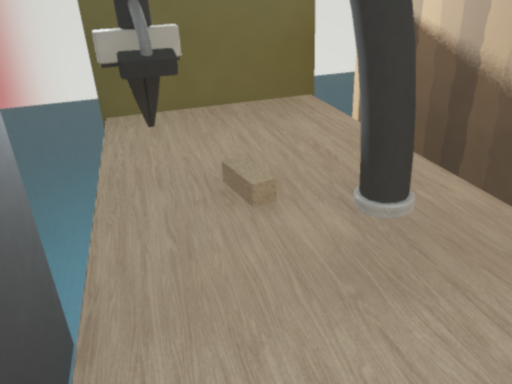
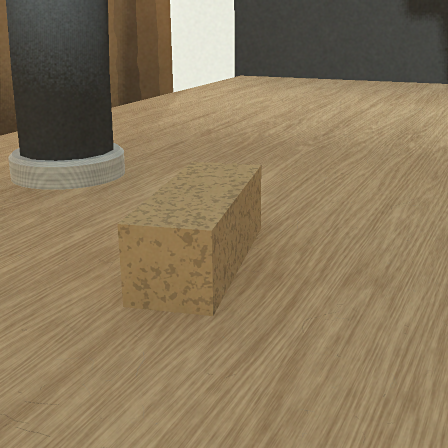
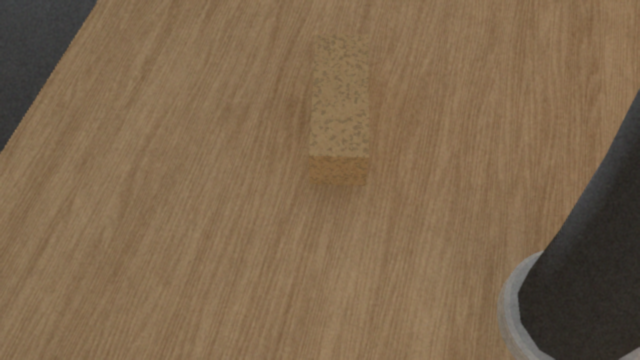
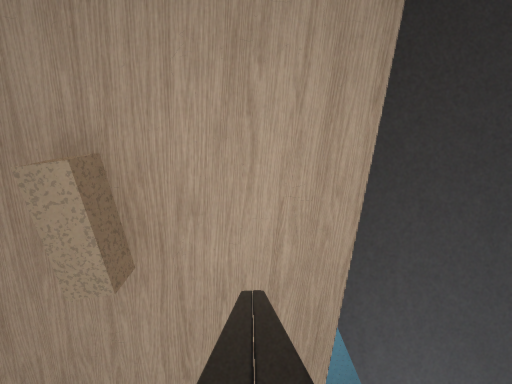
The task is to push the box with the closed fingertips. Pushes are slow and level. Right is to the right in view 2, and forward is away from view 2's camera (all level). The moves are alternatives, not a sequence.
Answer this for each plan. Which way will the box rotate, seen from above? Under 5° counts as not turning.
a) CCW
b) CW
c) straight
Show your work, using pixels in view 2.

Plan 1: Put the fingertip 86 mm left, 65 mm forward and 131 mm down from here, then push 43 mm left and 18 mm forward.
Center of mass: (201, 226)
Path: (303, 223) to (228, 214)
Looking along the push, its line passes 53 mm right of the center of mass.
Pushing on the right turns it counterclockwise.
Answer: a

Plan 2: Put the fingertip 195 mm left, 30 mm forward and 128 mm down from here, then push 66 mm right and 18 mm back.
Center of mass: (201, 226)
Path: (101, 240) to (229, 252)
Looking along the push, its line passes 15 mm right of the center of mass.
Pushing on the right turns it counterclockwise.
Answer: a

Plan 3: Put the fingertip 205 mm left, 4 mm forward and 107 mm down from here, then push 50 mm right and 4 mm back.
Center of mass: (201, 226)
Path: (68, 218) to (173, 220)
Looking along the push, its line passes 33 mm right of the center of mass.
Pushing on the right turns it counterclockwise.
Answer: a

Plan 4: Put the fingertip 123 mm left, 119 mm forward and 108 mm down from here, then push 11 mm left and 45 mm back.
Center of mass: (201, 226)
Path: (237, 162) to (220, 181)
The line of the push goes through the center of mass.
That leaves almost no lever to turn it.
Answer: c

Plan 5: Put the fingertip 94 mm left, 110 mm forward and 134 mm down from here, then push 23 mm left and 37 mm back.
Center of mass: (201, 226)
Path: (283, 204) to (248, 223)
The line of the push goes through the center of mass.
That leaves almost no lever to turn it.
Answer: c

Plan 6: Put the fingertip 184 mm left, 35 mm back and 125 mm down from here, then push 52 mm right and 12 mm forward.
Center of mass: (201, 226)
Path: (100, 288) to (223, 275)
Looking along the push, its line passes 56 mm right of the center of mass.
Pushing on the right turns it counterclockwise.
Answer: a
